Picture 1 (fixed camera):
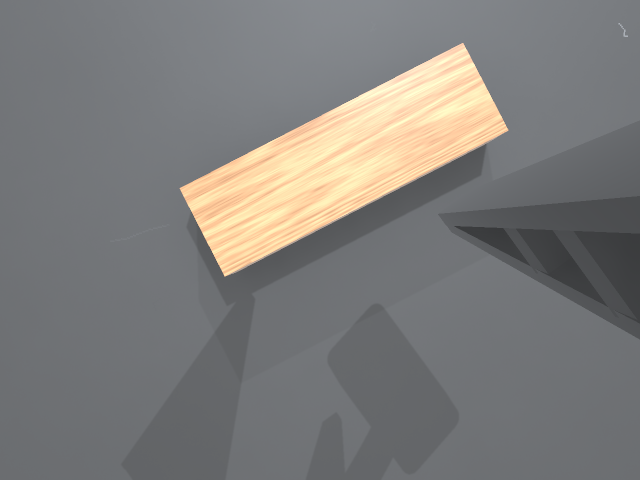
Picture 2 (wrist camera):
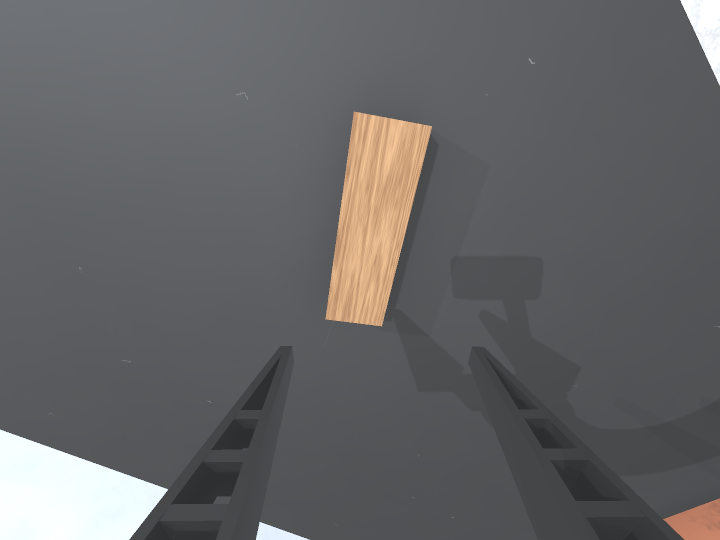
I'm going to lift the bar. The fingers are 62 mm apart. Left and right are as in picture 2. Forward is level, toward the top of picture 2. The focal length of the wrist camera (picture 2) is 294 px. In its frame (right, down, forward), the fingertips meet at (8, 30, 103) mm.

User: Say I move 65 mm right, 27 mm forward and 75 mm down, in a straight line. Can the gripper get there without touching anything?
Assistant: Yes
